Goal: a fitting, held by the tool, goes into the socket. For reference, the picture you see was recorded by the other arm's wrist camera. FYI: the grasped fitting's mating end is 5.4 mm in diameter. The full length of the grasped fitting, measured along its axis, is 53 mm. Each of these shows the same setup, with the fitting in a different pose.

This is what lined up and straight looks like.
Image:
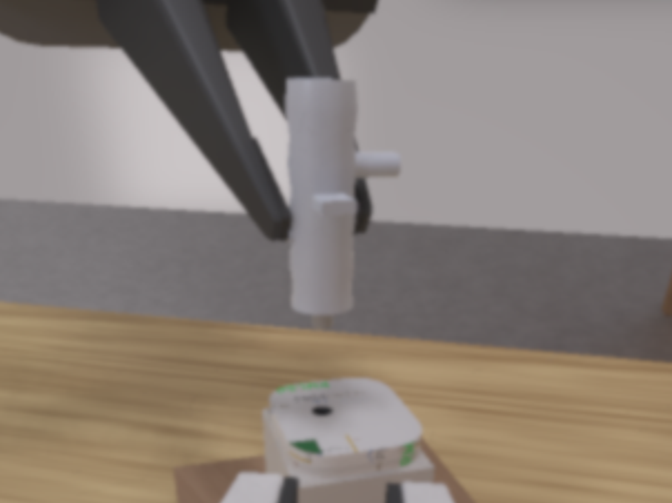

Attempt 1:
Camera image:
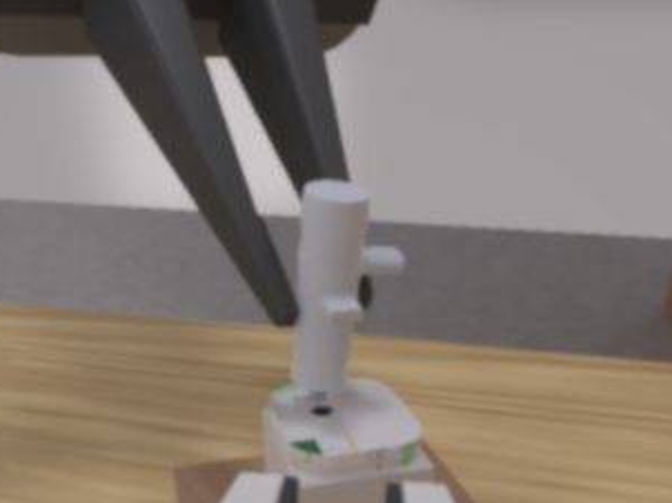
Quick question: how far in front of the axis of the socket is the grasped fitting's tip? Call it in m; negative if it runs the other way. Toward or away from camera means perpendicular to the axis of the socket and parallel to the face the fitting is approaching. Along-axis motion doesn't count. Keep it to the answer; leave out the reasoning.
-0.0020
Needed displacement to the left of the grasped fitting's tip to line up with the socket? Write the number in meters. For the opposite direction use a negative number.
-0.0011
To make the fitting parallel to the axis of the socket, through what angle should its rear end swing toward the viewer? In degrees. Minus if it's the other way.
-8
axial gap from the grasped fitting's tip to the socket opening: 0.0045 m

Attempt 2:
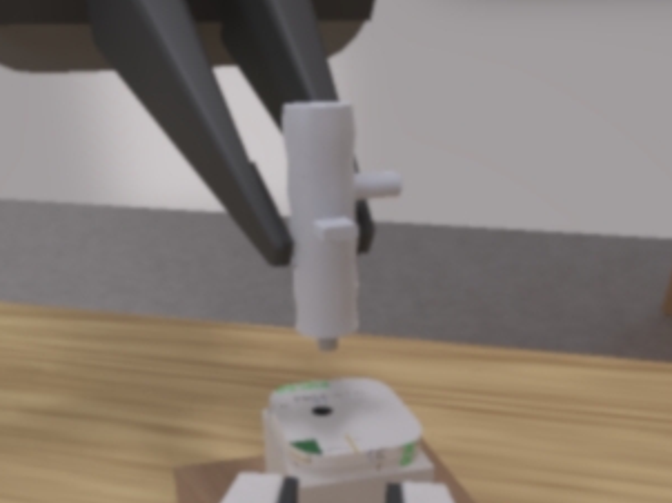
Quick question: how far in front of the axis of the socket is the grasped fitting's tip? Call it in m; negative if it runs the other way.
0.0040
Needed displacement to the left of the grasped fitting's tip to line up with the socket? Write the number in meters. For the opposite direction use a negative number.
0.0016
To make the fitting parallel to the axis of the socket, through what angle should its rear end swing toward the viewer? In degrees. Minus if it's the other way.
-1
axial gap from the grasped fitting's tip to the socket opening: 0.0199 m

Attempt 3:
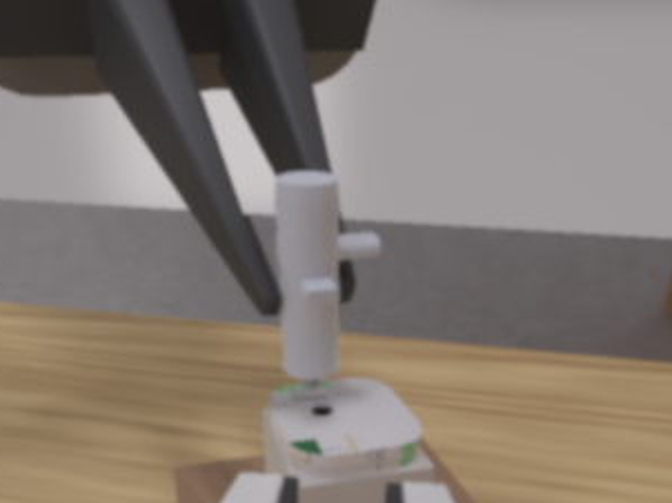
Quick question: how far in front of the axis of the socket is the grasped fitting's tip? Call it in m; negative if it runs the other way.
-0.0064
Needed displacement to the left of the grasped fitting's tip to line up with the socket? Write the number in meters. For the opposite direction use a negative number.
-0.0029
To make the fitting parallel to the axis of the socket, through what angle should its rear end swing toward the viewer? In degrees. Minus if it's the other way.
-4
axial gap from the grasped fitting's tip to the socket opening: 0.0053 m

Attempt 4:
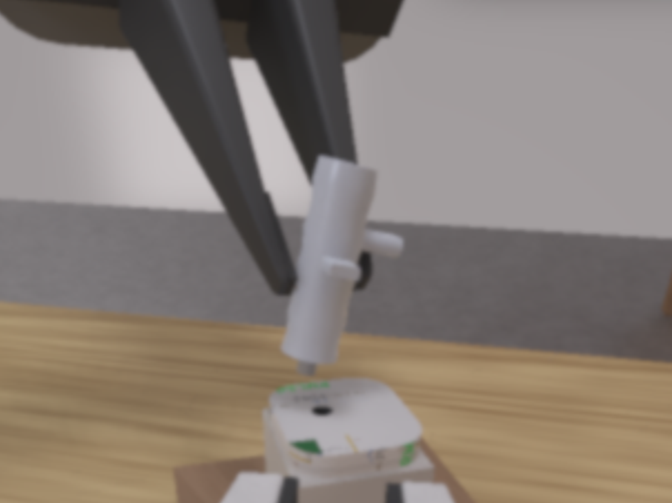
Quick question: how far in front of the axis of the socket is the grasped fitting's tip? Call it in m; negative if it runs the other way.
-0.0058
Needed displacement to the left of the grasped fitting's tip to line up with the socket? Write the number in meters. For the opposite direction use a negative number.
-0.0045
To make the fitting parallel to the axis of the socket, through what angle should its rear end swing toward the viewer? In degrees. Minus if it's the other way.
5
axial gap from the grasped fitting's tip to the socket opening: 0.0089 m

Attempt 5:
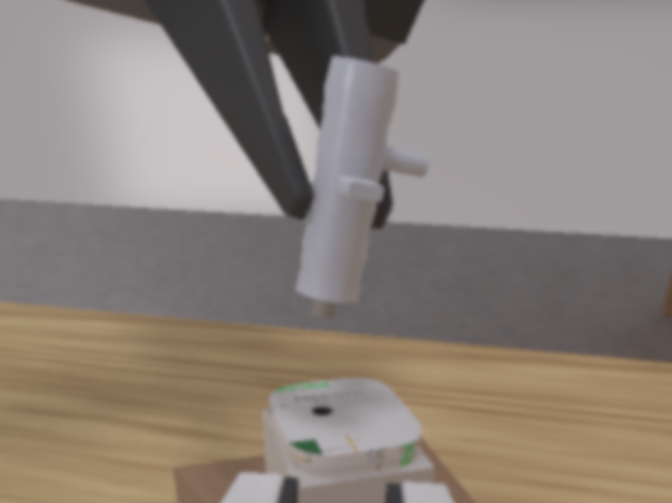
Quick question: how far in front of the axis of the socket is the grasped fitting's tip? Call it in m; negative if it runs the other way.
0.0025
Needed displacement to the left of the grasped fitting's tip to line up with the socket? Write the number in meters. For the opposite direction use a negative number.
0.0004
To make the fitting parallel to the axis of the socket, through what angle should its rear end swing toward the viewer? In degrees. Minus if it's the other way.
4
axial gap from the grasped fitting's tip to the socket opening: 0.0277 m

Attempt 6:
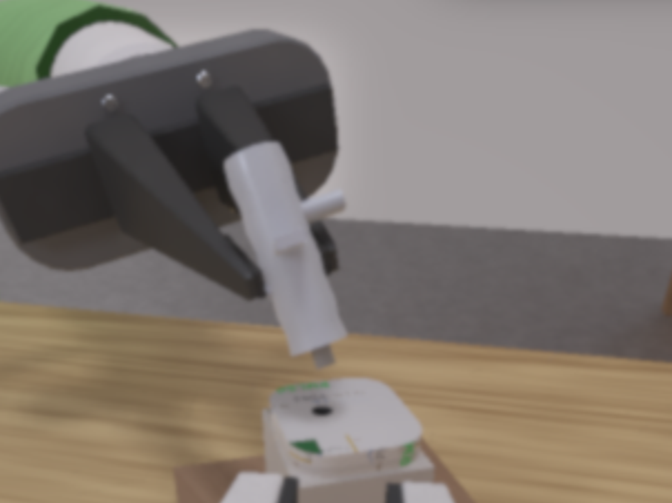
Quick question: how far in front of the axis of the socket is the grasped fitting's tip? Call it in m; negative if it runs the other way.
0.0022
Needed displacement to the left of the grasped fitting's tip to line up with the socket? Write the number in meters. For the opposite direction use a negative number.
0.0011
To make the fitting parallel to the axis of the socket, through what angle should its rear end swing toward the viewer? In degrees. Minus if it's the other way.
19
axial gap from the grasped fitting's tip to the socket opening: 0.0142 m

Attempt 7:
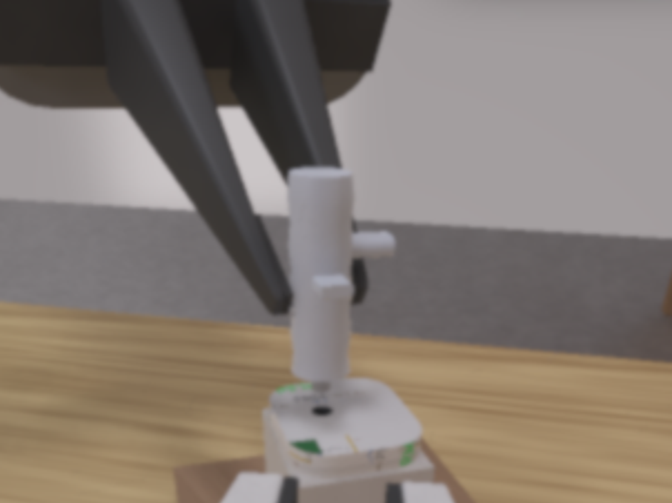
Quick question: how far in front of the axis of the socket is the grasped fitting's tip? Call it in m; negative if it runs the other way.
-0.0001
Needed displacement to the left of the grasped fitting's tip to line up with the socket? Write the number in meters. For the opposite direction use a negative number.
-0.0003
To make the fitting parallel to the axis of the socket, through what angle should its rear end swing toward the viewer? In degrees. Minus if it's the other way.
0
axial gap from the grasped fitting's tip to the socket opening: 0.0067 m
